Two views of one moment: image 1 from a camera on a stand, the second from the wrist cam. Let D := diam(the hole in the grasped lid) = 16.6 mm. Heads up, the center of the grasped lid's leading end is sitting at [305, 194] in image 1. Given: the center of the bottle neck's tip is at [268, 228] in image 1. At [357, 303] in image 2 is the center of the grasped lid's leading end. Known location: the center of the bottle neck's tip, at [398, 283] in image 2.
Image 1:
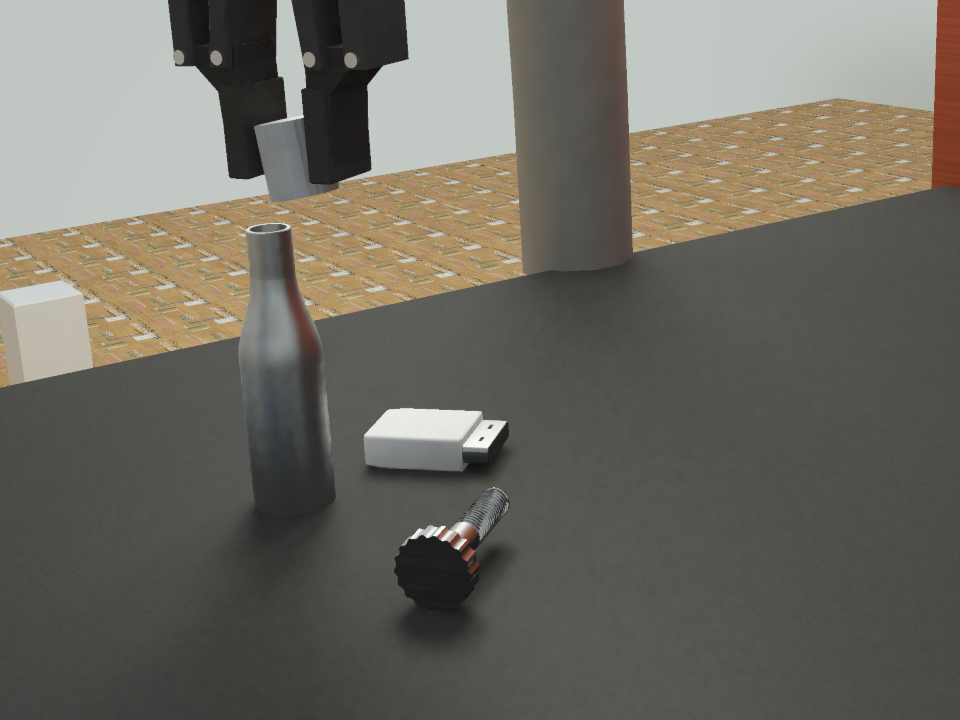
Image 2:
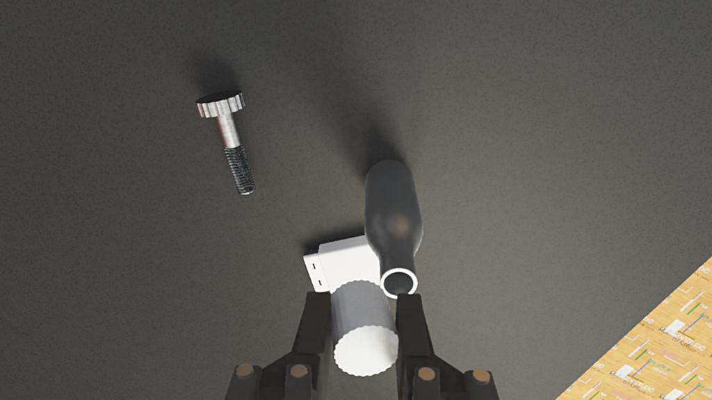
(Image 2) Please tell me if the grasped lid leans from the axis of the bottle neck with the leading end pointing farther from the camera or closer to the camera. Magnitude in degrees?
Closer, 1°
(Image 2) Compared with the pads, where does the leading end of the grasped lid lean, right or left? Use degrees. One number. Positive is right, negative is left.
-10
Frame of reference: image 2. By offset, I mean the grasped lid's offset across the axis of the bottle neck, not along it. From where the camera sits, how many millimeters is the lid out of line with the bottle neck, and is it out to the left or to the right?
15.8 mm, to the left
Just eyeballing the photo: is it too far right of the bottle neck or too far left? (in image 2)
It's too far left.
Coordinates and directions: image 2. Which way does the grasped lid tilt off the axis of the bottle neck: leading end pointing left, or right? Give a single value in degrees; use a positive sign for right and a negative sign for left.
-9
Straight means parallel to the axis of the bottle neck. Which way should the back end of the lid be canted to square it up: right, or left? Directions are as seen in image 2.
It should be canted left.
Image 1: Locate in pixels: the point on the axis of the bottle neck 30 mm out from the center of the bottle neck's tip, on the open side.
[258, 135]
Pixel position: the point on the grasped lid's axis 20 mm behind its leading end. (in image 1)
[291, 131]
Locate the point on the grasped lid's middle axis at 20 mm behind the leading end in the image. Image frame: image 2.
[366, 342]
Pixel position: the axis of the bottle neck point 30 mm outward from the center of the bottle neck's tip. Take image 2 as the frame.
[403, 338]
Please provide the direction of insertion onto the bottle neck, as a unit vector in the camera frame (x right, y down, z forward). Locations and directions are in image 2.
[0.02, -0.45, 0.89]
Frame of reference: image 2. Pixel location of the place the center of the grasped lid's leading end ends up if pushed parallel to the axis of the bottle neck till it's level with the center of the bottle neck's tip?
[358, 283]
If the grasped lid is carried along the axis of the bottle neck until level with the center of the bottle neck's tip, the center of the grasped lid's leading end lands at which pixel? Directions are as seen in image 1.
[308, 231]
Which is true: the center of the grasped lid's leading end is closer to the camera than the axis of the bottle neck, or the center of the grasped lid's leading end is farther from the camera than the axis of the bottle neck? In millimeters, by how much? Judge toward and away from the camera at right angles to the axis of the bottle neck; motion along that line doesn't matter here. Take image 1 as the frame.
Closer, 9.5 mm
